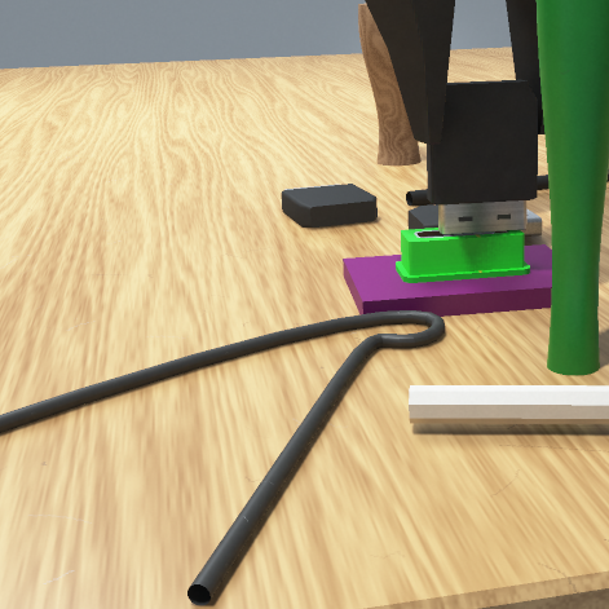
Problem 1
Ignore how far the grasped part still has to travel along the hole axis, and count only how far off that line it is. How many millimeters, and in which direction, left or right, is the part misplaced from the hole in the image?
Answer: 6.7 mm, right
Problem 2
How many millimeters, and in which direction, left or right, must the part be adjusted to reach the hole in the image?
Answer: 6.7 mm, left
